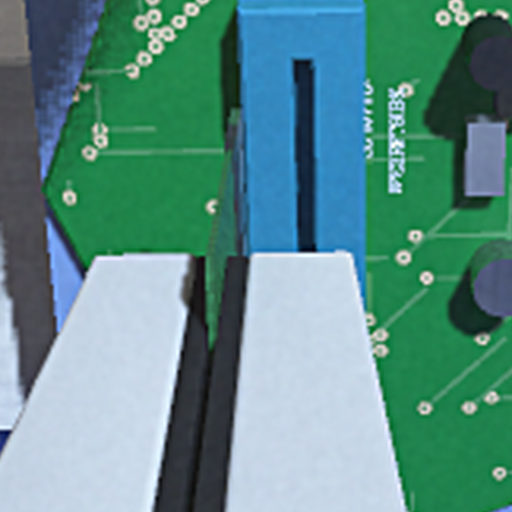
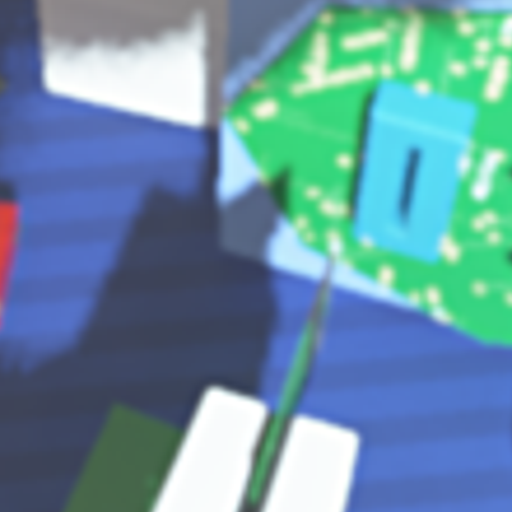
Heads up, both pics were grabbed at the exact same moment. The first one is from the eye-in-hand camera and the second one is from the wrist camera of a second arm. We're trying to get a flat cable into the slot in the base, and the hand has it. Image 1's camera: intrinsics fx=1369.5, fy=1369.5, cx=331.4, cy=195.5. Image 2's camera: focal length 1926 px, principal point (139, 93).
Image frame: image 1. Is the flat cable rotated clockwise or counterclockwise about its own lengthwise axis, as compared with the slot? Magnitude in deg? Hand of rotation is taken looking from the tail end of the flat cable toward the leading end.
0°
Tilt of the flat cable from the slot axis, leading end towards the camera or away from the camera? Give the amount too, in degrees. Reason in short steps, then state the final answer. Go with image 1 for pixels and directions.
Leading end at (240, 233)
10 mm back along its center line: (234, 282)
If it were straight, that would be at (234, 287)
The difference has a component of 4.4 px towards the camera
At about 11.84 px/mm, that's 4.4 / 11.84 = 0.4 mm
Its tail end leans asin(0.4 / 10) = 2° that way, so its leading end points away from the camera
So: away, 2°
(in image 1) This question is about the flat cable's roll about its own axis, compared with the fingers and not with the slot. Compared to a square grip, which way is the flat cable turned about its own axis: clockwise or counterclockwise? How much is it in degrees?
0°
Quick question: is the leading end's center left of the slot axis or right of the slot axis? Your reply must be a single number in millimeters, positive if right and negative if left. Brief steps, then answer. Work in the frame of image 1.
Leading end at (240, 233), slot at (304, 173)
Gap along the axis ≈ 18.1 mm
Pushed straight in, it lands at (250, 154)
Its miss has a component of 55.1 px left
Scale that way ≈ 10.54 px/mm
Offset = 55.1 / 10.54 = 5.2 mm
So: -5.2
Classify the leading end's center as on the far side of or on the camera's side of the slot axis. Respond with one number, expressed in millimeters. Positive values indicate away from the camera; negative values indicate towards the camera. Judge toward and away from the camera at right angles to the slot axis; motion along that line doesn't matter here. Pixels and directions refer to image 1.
-1.6
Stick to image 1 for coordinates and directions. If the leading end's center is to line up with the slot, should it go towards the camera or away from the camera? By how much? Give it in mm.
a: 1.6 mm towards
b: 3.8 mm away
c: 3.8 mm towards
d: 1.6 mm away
d
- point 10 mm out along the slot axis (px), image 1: (303, 215)
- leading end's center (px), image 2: (327, 294)
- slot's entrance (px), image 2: (405, 192)
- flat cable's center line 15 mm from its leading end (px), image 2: (291, 400)
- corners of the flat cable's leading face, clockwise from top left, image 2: (330, 251), (337, 253), (324, 334), (318, 332)
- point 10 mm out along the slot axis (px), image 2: (383, 258)
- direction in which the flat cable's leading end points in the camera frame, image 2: [0.33, -0.78, 0.53]
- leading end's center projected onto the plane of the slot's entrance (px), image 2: (368, 173)
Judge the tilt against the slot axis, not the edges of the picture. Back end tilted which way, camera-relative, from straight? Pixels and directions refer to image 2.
Toward the camera.
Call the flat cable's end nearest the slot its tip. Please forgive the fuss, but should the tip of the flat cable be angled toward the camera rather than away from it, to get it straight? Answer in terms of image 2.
Yes
